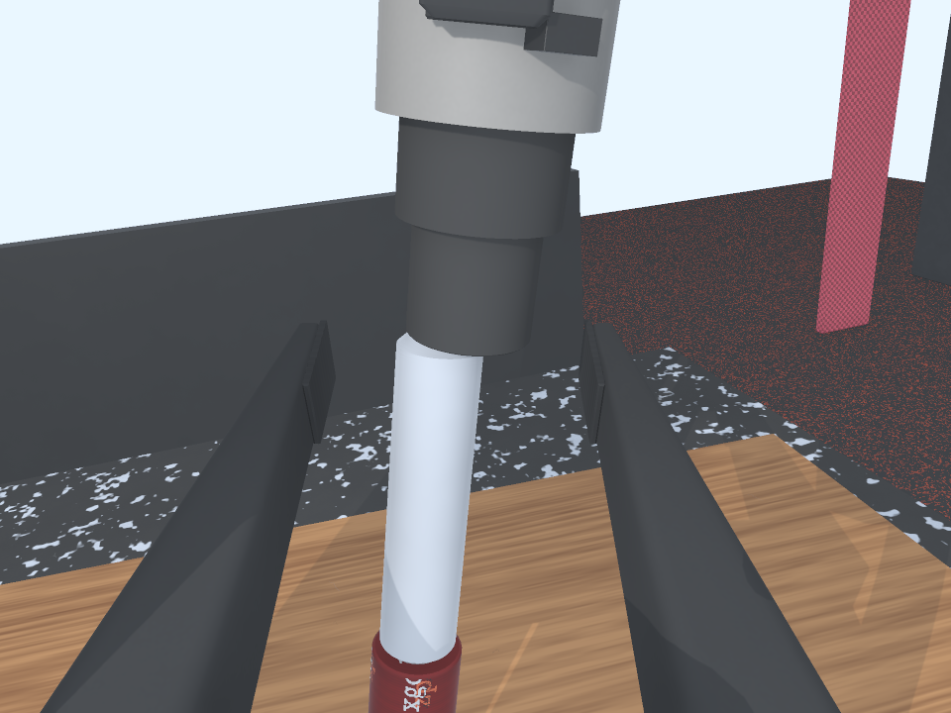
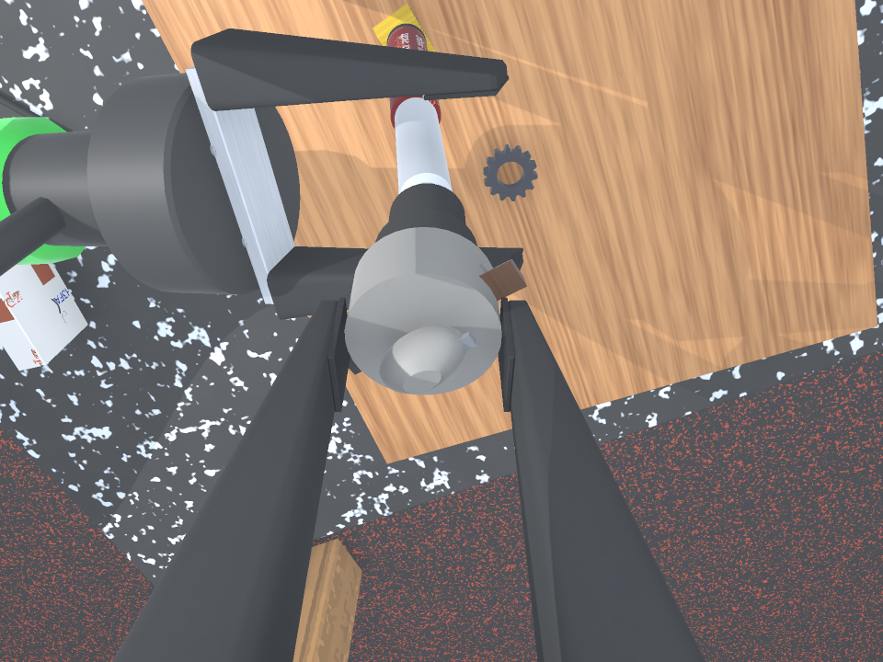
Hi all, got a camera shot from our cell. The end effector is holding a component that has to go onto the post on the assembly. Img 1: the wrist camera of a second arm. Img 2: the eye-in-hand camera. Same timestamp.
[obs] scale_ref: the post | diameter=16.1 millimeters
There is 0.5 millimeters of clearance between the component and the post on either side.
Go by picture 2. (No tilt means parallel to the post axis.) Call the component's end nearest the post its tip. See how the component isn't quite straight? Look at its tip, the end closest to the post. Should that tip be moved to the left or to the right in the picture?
Left
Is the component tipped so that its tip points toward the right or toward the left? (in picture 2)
Its tip points toward the right.
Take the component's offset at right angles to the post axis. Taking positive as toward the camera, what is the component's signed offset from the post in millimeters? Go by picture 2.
-5 mm
